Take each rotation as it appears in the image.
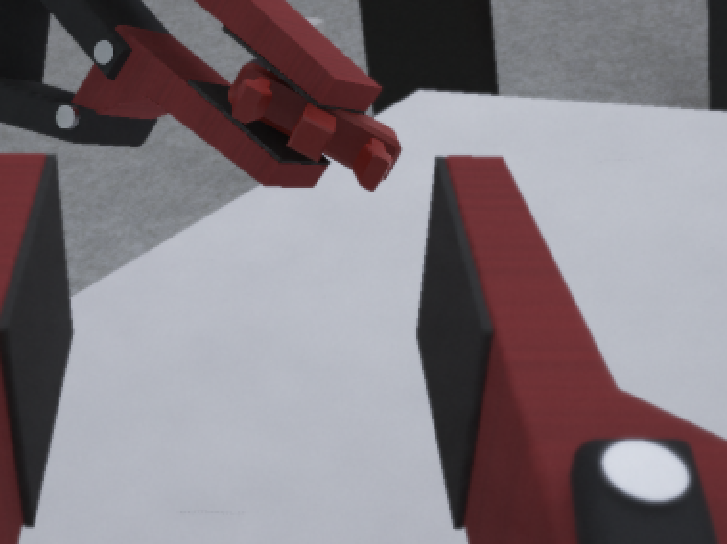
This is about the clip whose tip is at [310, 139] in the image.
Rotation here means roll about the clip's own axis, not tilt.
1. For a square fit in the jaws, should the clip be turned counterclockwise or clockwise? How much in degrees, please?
5.2° clockwise
